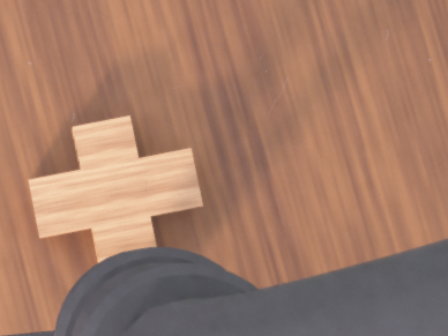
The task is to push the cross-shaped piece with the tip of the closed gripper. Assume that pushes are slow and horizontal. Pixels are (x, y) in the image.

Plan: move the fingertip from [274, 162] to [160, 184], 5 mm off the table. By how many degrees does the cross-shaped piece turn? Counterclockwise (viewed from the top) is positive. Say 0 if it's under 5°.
0

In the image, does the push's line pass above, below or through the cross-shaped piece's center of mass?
Through it

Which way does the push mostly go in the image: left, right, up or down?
left
